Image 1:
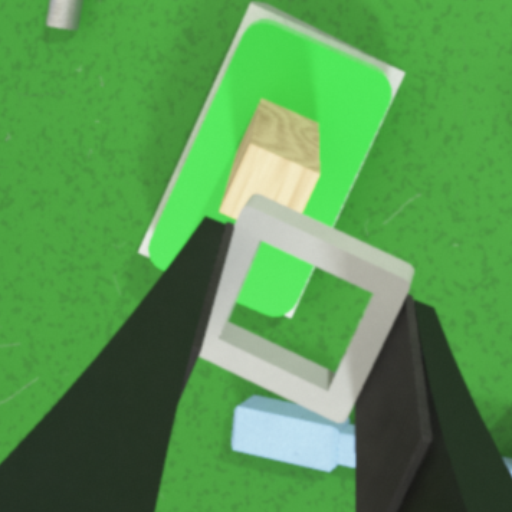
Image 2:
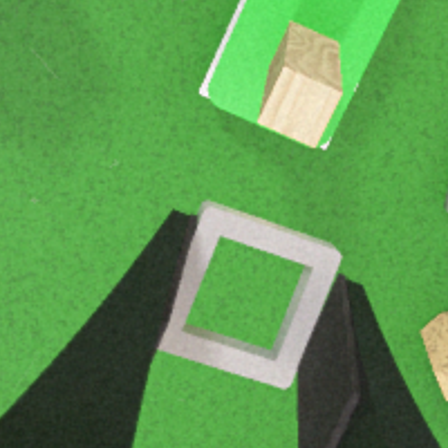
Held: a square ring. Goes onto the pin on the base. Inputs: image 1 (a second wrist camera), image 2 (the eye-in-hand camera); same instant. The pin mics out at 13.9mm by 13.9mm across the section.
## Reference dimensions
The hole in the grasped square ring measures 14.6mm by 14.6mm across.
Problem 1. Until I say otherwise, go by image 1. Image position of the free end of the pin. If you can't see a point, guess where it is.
(269, 193)
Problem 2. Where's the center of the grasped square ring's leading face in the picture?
(302, 299)
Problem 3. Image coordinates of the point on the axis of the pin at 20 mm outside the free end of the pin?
(265, 224)
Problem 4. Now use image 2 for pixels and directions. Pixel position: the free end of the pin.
(299, 107)
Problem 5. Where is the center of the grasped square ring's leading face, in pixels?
(243, 289)
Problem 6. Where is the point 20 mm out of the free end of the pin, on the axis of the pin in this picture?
(297, 138)
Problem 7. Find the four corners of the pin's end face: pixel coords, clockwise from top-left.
(283, 66), (342, 93), (315, 148), (257, 122)
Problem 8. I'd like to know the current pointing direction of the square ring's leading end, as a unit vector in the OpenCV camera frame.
[-0.20, -0.09, 0.98]
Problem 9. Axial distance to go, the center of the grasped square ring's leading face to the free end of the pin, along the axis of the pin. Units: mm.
70.6 mm
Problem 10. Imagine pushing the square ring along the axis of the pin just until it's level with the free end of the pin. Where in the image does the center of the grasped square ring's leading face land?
(269, 131)
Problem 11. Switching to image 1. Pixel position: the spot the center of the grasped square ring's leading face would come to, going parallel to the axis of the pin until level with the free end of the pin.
(305, 163)
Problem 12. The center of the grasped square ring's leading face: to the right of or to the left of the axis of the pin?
Right
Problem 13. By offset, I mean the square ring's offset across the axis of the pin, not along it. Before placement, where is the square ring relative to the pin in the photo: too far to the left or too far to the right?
It's too far to the right.
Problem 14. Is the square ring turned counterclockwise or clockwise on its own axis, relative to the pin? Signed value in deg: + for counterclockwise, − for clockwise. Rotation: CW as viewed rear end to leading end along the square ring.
2
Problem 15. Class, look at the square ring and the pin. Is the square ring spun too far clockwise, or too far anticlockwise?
anticlockwise
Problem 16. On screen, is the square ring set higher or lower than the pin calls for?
higher
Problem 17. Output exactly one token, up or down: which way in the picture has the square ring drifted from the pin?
up
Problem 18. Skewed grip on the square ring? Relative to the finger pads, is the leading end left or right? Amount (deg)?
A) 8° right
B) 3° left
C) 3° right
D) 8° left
A
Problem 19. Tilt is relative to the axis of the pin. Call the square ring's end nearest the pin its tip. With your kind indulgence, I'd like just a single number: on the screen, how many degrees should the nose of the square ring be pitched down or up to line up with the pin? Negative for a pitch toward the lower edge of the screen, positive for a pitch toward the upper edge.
-9°
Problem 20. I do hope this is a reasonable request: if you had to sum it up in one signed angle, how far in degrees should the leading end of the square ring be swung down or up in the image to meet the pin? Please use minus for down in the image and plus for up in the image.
-9°
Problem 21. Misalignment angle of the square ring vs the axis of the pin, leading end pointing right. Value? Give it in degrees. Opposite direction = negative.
13
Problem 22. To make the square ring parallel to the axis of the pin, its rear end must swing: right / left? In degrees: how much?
Right, 13°
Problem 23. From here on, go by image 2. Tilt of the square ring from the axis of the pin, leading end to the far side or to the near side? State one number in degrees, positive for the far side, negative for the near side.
10
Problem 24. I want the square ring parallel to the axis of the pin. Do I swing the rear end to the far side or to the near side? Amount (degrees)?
Far side, 10°
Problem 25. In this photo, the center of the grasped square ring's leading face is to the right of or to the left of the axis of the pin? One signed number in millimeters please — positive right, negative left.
-6.0
